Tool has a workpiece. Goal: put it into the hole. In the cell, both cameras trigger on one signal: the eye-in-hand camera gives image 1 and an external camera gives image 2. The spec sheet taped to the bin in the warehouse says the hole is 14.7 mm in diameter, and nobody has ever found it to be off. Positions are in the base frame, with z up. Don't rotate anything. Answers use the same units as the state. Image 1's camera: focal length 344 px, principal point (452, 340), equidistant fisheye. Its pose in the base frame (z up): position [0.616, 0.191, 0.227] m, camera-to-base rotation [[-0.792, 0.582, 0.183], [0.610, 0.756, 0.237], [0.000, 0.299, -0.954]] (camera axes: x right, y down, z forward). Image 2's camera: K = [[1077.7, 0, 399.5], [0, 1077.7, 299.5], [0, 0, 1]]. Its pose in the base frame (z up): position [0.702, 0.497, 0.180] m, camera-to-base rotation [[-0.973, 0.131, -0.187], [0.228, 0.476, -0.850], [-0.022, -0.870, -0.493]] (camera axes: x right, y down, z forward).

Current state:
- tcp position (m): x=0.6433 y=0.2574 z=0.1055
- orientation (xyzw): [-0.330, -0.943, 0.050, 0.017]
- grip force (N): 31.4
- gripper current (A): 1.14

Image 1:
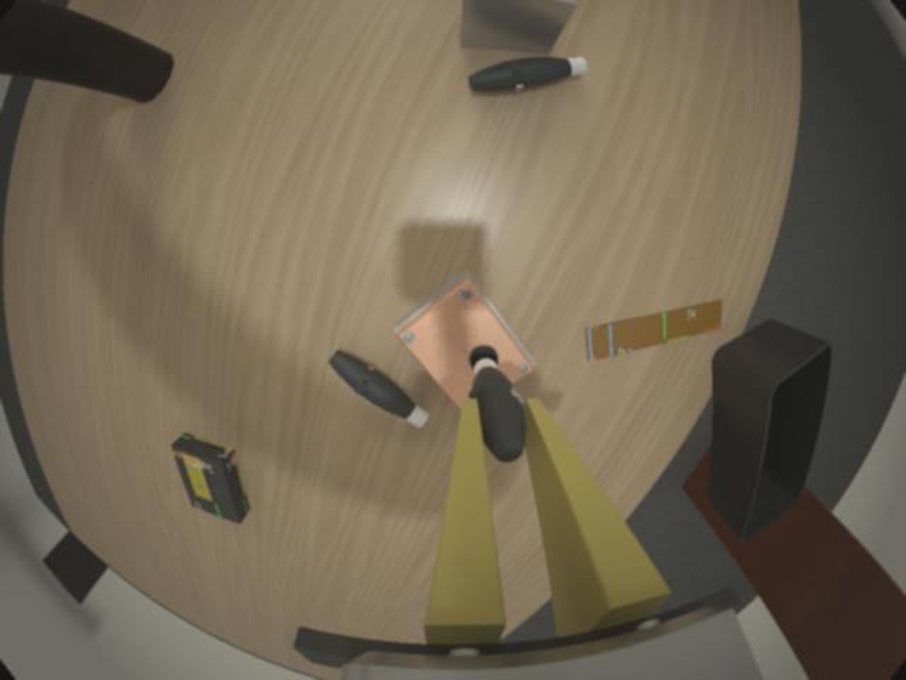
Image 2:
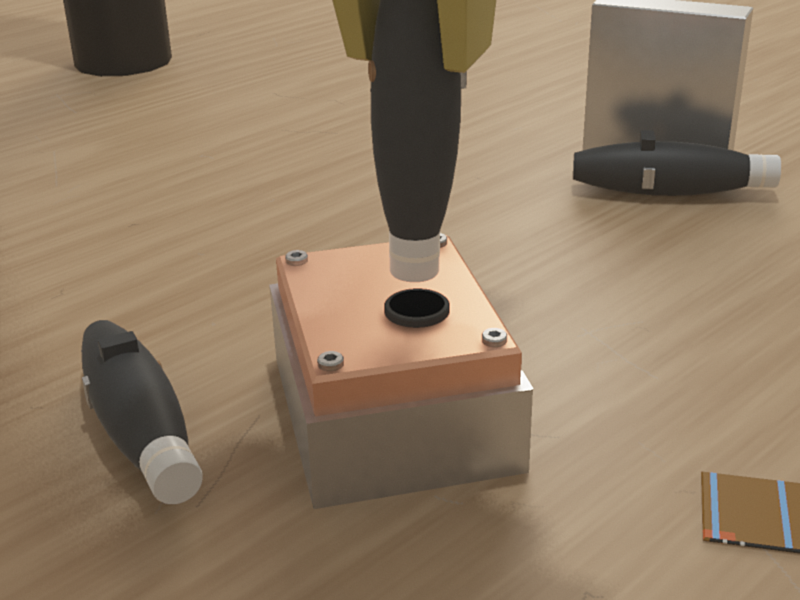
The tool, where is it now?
x=0.6433 y=0.2574 z=0.1055

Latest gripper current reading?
1.14 A
